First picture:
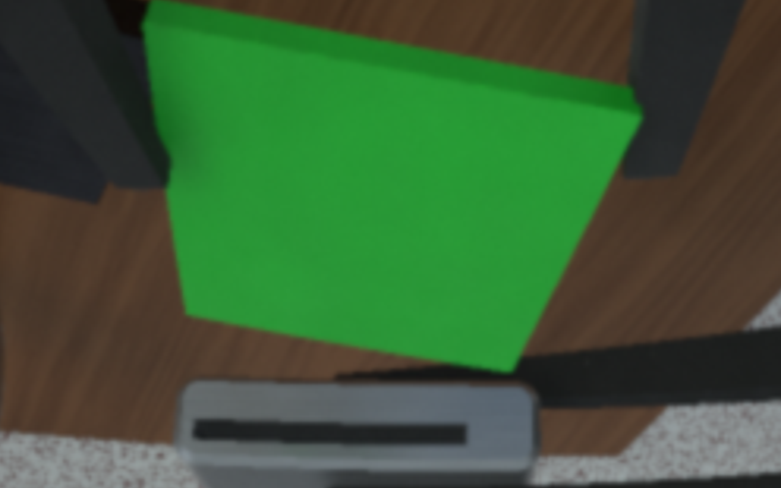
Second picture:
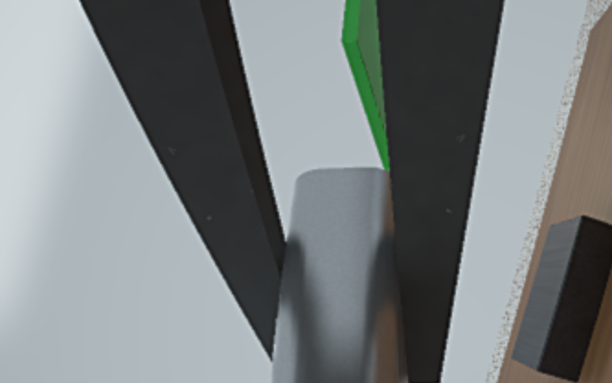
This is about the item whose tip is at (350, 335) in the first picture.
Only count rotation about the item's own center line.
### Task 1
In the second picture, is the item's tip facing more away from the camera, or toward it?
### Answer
Toward

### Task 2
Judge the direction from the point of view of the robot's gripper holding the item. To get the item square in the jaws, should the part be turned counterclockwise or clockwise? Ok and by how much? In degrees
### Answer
7° counterclockwise

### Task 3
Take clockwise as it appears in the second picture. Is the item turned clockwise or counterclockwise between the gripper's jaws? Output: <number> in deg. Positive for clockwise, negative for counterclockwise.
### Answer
-7
